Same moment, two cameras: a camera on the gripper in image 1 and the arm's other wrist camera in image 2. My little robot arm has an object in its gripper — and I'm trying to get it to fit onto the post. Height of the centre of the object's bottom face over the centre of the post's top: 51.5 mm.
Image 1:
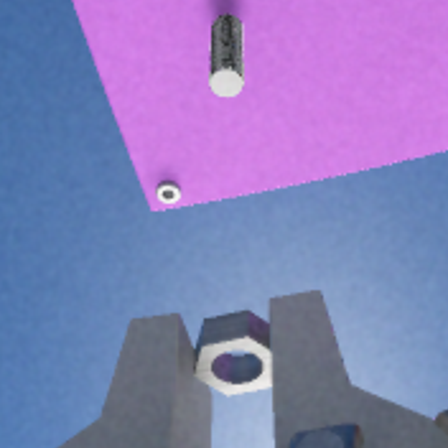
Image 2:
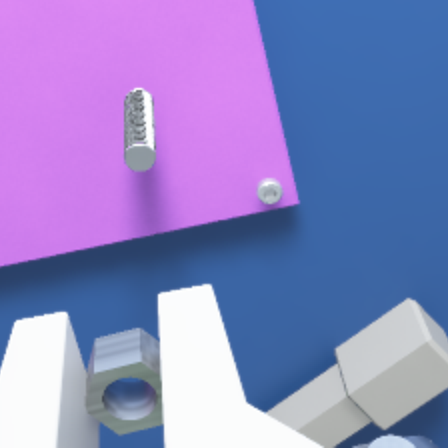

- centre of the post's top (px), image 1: (226, 83)
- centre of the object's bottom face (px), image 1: (237, 338)
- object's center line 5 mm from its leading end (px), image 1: (237, 366)
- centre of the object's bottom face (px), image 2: (129, 361)
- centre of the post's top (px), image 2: (139, 158)
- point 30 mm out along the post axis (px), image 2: (141, 276)
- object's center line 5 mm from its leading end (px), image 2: (129, 398)
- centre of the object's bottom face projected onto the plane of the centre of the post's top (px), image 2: (130, 128)
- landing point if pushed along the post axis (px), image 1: (236, 113)

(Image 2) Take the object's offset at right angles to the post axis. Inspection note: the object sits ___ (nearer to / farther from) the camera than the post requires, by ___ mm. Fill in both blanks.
Nearer to, 6 mm

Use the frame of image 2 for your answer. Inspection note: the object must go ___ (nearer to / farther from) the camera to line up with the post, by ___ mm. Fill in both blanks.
Farther from, 6 mm

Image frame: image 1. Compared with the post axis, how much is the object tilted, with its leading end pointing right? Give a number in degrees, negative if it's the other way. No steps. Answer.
0
